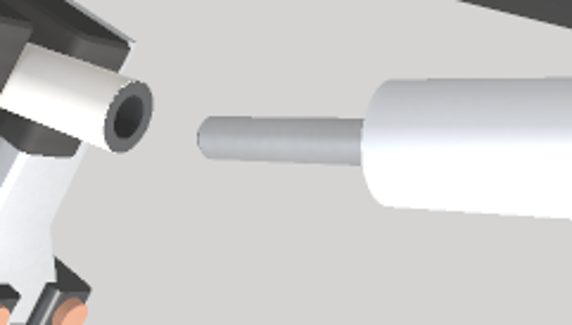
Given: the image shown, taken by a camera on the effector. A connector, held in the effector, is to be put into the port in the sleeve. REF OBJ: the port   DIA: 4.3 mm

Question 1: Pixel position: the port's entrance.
[128, 117]

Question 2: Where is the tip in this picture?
[205, 137]

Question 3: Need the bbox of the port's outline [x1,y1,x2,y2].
[113, 95, 143, 138]

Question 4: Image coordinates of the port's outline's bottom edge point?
[120, 138]

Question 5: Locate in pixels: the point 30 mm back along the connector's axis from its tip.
[546, 147]

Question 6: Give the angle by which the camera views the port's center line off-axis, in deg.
55.4°

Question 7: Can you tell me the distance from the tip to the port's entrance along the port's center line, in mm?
5.3 mm

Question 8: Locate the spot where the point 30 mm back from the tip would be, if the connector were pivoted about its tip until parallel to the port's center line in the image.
[529, 255]

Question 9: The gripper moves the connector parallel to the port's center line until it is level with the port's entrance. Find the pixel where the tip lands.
[159, 121]

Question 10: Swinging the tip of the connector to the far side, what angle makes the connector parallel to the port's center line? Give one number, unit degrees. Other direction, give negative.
-4.2

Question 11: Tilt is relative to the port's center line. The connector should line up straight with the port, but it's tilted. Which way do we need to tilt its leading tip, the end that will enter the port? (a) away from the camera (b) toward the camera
b

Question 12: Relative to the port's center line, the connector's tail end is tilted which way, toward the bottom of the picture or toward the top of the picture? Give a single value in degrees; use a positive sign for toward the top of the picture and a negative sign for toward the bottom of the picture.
15.6

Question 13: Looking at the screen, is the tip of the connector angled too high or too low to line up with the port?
Too low

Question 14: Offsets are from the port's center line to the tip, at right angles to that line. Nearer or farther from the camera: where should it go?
nearer

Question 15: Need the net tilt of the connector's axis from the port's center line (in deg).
16.1°
